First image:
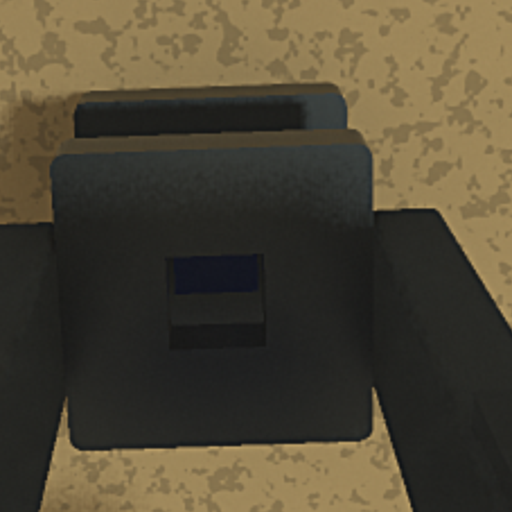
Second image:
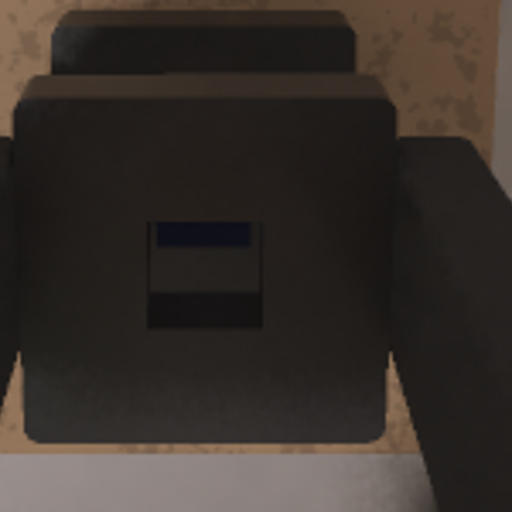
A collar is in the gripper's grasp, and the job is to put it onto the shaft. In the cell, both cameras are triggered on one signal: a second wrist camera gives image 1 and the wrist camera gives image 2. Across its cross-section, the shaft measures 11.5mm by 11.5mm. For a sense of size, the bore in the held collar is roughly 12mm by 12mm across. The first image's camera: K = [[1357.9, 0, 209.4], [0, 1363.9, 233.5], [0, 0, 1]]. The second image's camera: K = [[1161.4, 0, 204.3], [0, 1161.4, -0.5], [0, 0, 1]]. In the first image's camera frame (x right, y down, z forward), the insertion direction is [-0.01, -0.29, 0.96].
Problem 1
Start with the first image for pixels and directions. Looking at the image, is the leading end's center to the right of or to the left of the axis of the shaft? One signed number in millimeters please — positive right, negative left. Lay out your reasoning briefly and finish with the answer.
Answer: Leading end at (215, 279), shaft at (215, 253)
Gap along the axis ≈ 11.1 mm
Pushed straight on, it lands at (214, 253)
Its miss has a component of 0.5 px left
Scale that way ≈ 7.31 px/mm
Offset = 0.5 / 7.31 = 0.1 mm
Final answer: -0.1
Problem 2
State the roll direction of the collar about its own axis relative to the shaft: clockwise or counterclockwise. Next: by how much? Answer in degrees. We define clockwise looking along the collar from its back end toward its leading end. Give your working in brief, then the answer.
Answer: Across its leading end, its midline runs from (66, 285) to (365, 274)
Matched to the shaft, that would run from (66, 285) to (365, 274)
So it's rolled about 0°
Final answer: 0°
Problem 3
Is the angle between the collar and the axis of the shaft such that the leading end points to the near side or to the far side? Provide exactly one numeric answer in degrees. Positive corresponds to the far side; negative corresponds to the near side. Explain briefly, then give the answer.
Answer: If it were straight, the collar would be seen about 19° from end-on
It's seen about 19° from end-on
Its back end leans 19 - 19 = 0°
Final answer: 0
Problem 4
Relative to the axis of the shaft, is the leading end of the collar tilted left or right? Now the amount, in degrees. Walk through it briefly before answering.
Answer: Leading end at (215, 279)
10 mm back along its center line: (216, 306)
If it were straight, that would be at (216, 306)
The difference has a component of 0.2 px left
At about 8.2 px/mm, that's 0.2 / 8.2 = 0.0 mm
Its back end leans asin(0.0 / 10) = 0° that way
Final answer: 0°
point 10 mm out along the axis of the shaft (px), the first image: (216, 276)
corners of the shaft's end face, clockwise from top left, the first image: (171, 214), (256, 211), (258, 291), (175, 294)
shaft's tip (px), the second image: (203, 203)
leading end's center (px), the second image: (204, 241)
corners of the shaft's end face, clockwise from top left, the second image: (155, 158), (252, 158), (251, 248), (156, 248)
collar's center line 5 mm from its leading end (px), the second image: (204, 261)
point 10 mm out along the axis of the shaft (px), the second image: (204, 238)
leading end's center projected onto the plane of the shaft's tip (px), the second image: (204, 202)
